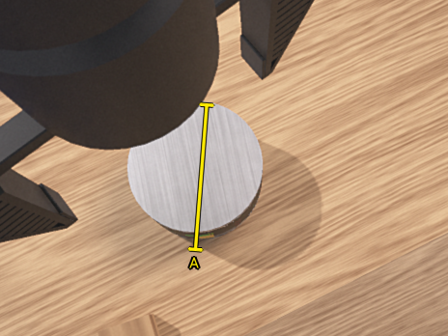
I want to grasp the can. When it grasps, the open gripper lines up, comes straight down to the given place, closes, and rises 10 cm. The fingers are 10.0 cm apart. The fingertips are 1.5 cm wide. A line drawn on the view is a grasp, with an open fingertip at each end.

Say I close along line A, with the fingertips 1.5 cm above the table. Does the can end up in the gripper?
Yes.
